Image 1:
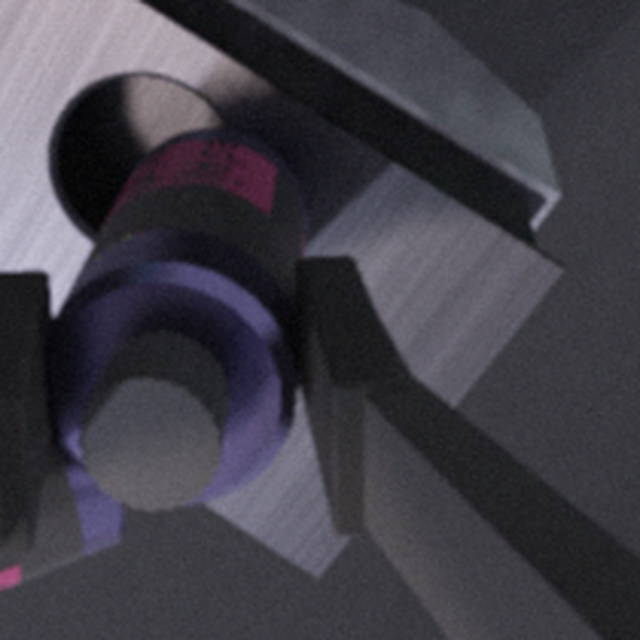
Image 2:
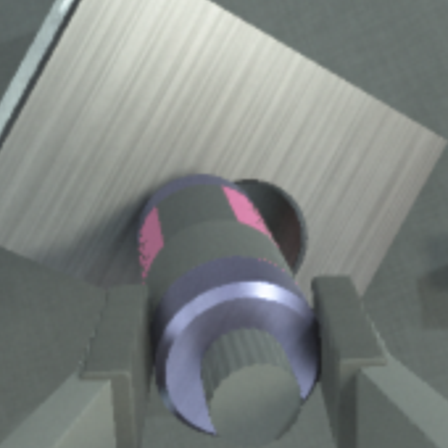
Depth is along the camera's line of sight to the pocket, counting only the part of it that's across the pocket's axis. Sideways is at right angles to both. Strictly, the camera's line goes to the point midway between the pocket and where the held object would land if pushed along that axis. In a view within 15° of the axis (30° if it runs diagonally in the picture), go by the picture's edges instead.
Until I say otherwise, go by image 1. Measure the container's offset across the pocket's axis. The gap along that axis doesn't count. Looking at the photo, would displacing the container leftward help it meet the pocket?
Yes
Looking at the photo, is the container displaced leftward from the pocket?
No
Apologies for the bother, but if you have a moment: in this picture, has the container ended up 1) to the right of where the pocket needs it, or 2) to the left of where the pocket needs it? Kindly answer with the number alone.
1
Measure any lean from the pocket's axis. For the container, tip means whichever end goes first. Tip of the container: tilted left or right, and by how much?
Left by 3°
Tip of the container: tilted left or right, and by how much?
Left by 3°
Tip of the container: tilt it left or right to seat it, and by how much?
Right by 3°
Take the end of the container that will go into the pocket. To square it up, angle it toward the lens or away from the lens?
Toward the lens
